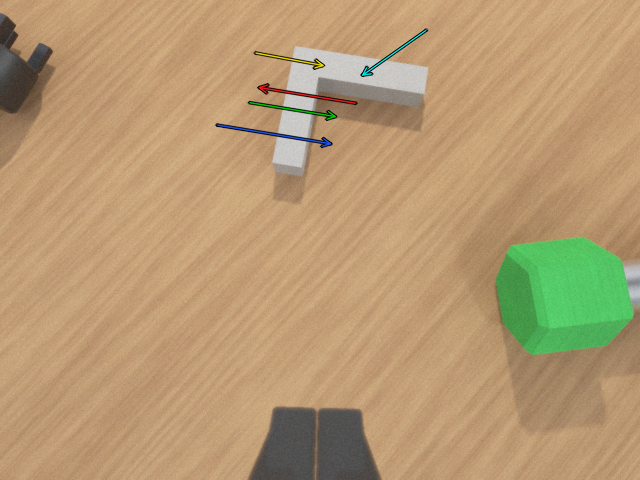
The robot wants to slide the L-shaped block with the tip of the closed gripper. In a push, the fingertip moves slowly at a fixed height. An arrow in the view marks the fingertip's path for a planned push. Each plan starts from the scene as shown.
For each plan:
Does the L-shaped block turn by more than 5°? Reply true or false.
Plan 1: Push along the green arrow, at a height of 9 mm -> true
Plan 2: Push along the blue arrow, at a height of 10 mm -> true
